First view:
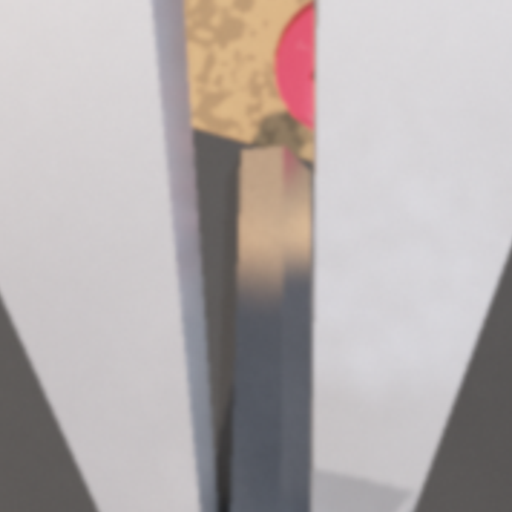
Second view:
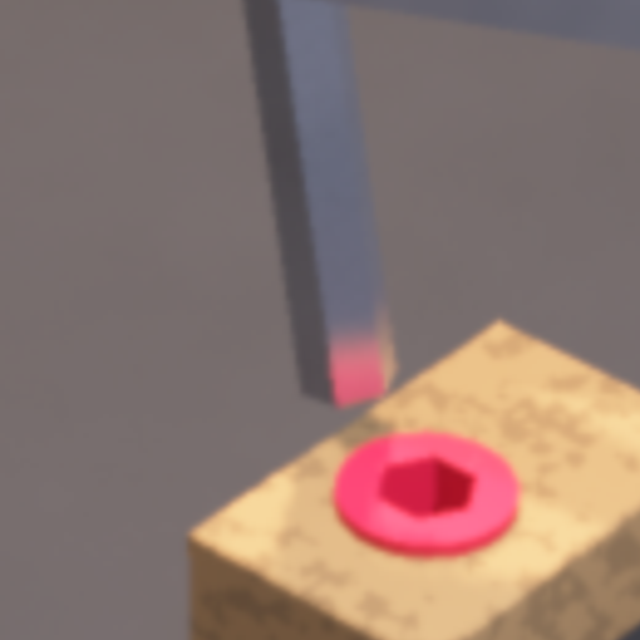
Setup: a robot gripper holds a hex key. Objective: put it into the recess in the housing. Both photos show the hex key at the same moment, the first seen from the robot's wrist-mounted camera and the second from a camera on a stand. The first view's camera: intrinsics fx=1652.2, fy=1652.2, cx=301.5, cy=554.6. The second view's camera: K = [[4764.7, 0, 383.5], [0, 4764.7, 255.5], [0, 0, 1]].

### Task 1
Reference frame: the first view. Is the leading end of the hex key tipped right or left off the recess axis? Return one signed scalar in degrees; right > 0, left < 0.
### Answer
5
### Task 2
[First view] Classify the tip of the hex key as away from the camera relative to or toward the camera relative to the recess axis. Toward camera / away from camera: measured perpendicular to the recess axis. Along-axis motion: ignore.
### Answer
away
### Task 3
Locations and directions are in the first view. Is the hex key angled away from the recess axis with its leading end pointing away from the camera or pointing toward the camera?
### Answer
toward
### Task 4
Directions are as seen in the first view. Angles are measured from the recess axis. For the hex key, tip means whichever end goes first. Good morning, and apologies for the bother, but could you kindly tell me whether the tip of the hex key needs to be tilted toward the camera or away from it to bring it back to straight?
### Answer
Away
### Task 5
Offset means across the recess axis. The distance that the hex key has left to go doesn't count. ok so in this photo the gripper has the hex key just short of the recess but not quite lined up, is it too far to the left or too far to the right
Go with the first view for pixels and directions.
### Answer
too far to the left
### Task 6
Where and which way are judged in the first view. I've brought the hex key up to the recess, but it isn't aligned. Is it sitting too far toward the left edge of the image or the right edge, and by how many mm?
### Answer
The left edge, 11.3 mm
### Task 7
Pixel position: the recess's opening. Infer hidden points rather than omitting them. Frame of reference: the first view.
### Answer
(354, 69)
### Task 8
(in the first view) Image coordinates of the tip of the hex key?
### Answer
(268, 172)
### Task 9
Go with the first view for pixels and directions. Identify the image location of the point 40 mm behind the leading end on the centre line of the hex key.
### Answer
(263, 441)
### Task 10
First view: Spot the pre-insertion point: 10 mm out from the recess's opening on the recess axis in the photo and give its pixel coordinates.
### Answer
(362, 116)
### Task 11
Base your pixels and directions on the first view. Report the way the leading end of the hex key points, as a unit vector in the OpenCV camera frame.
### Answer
[0.00, -0.83, 0.56]
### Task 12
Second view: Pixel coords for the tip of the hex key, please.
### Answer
(349, 386)
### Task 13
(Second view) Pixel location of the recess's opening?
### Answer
(426, 487)
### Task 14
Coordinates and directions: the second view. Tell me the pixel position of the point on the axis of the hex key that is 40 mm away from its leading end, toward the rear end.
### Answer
(297, 20)
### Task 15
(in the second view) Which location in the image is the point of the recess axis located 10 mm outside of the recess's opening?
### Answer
(429, 403)
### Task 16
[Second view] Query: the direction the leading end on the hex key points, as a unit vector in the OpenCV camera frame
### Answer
[0.12, 0.88, 0.46]
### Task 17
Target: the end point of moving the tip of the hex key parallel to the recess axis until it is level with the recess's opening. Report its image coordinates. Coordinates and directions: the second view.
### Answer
(348, 403)
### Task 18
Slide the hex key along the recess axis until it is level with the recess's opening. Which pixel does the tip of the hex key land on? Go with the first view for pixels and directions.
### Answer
(267, 162)
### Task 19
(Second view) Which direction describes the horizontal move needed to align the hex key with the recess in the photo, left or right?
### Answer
Right
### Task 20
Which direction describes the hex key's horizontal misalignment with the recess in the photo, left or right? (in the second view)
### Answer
Left
